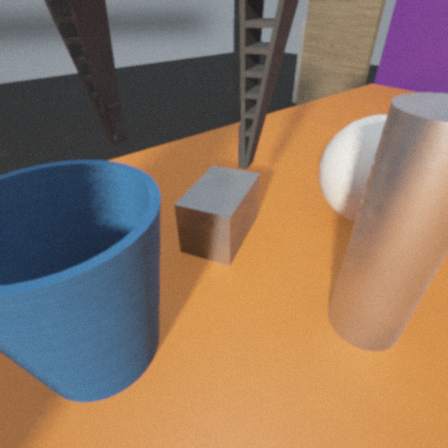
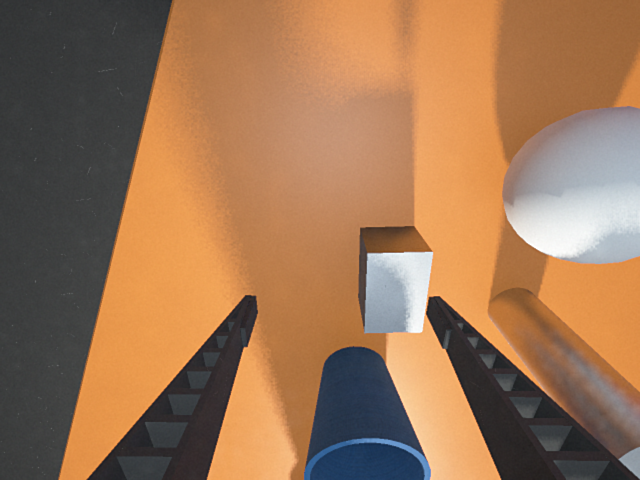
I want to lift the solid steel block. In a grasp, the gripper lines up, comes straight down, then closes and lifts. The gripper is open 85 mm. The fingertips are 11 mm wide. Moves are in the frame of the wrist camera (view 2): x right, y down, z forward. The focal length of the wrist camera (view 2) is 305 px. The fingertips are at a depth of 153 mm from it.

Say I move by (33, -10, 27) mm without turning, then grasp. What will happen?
It's held firmly, and lifts cleanly.

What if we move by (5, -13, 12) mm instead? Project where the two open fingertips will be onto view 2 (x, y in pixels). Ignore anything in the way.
(270, 275) and (428, 276)
